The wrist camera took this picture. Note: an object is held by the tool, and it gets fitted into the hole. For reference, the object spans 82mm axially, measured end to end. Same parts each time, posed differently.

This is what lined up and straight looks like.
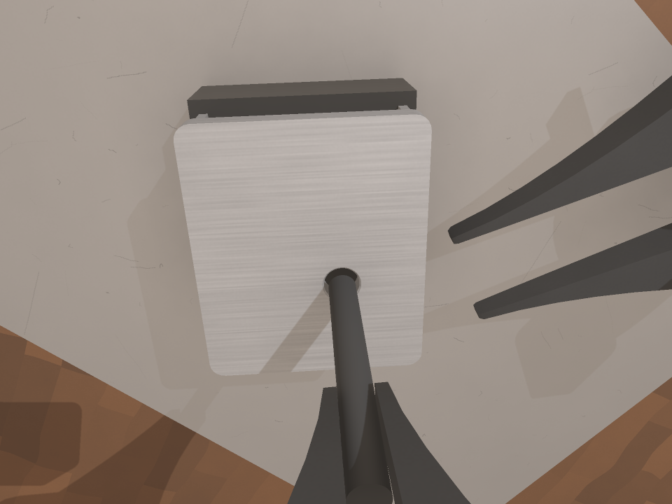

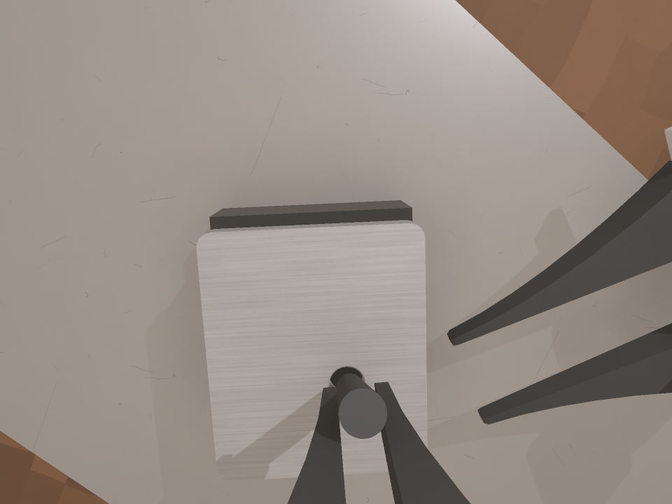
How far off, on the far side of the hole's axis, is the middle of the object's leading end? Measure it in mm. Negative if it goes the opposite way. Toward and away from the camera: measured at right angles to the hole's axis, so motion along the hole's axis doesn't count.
-1.2

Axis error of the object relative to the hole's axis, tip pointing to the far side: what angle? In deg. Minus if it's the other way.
+22

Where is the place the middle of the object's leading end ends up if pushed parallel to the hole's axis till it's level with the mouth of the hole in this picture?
(349, 380)

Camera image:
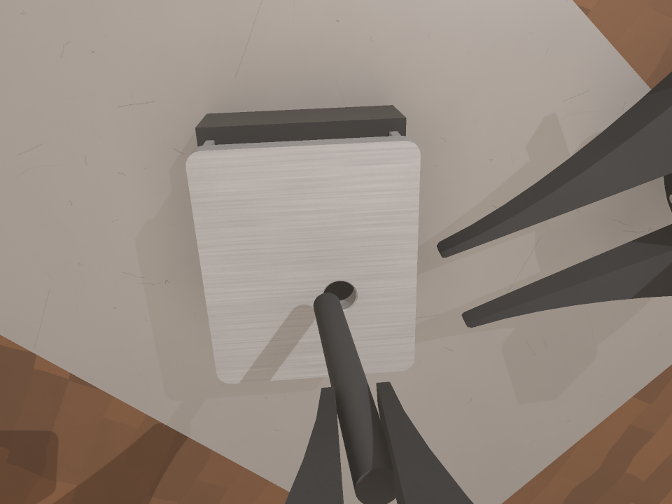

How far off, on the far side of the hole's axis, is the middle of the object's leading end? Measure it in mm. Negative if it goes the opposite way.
-4.9

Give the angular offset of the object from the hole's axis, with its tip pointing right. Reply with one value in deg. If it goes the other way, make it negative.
-4

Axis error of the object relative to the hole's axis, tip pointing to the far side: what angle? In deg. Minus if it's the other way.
+4

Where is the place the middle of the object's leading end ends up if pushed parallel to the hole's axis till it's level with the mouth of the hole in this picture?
(324, 286)

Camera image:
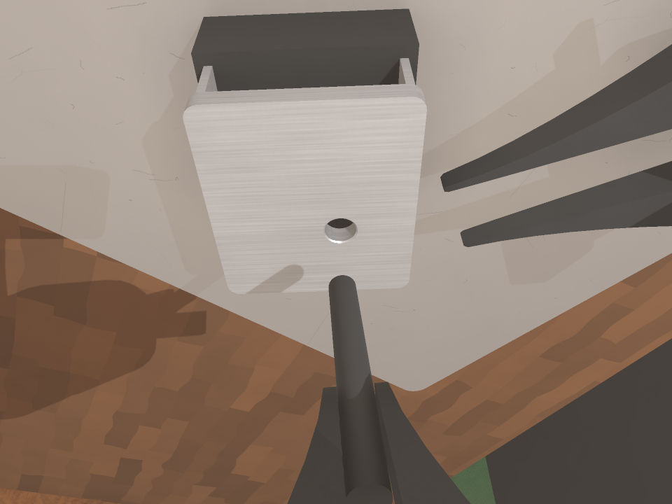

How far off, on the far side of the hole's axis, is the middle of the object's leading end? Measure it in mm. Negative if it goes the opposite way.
-4.2

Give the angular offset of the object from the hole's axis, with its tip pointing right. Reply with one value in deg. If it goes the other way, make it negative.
-2

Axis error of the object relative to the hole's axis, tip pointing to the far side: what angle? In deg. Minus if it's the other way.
+20

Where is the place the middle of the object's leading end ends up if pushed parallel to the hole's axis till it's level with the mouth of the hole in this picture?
(339, 222)

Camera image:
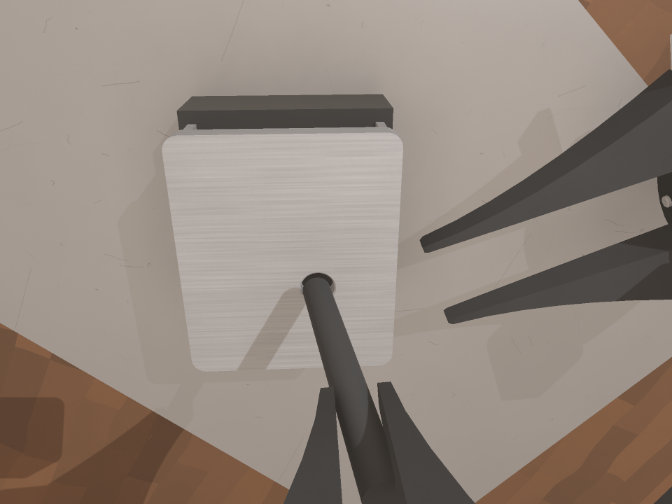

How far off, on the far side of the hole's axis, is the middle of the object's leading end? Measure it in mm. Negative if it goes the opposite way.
-6.5

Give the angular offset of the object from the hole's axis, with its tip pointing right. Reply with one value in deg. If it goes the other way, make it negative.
-8

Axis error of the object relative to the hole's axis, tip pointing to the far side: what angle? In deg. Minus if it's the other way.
0

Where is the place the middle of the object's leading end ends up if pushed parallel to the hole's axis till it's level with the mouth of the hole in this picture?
(315, 272)

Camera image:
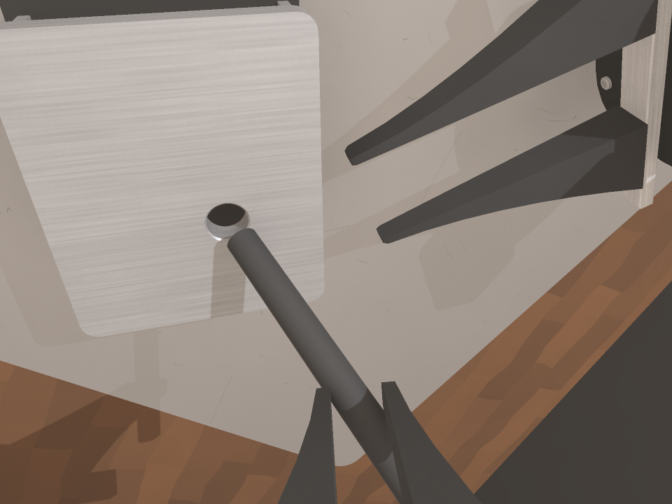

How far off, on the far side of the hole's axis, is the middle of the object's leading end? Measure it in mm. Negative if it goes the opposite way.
+3.5

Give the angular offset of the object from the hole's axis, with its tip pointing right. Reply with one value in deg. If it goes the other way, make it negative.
-20

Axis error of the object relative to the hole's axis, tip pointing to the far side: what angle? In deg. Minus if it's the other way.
-21

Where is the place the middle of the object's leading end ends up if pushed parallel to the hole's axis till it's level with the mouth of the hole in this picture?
(239, 231)

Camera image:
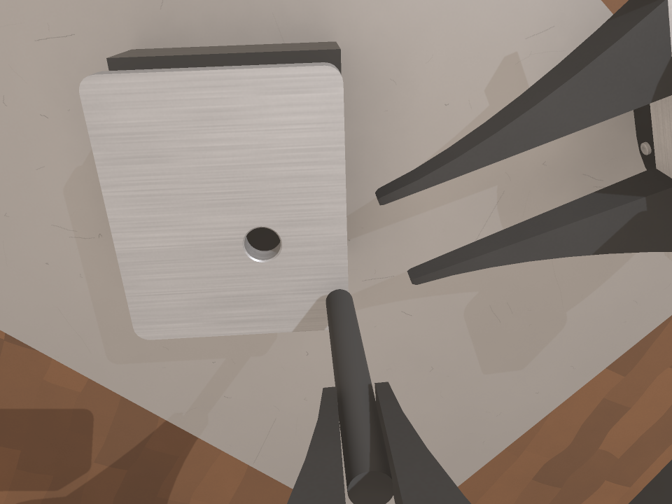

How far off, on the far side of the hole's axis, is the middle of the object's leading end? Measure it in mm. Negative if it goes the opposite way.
+17.3

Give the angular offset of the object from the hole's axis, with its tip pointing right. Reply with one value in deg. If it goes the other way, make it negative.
-1

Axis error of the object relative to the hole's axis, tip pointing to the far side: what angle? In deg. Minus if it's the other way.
+6

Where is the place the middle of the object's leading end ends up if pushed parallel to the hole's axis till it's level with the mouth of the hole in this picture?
(338, 291)

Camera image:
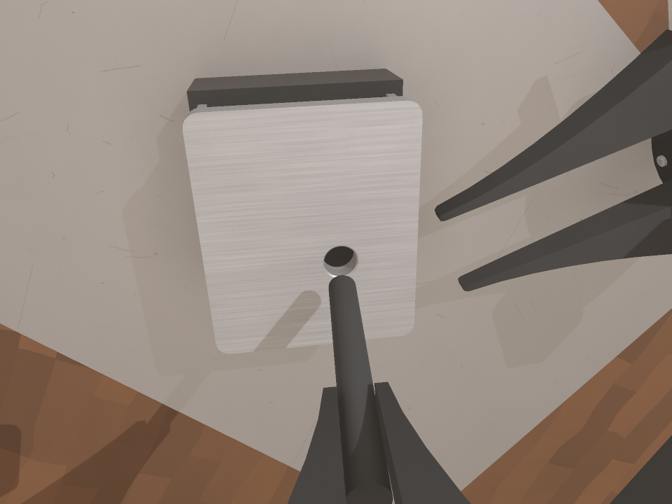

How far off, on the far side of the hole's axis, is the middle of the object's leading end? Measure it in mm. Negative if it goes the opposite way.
+0.5

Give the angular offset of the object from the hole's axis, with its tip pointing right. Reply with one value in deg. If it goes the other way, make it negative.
+4

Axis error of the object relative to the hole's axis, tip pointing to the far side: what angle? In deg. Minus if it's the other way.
+2

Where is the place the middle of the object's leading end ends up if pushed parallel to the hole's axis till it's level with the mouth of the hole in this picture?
(335, 264)
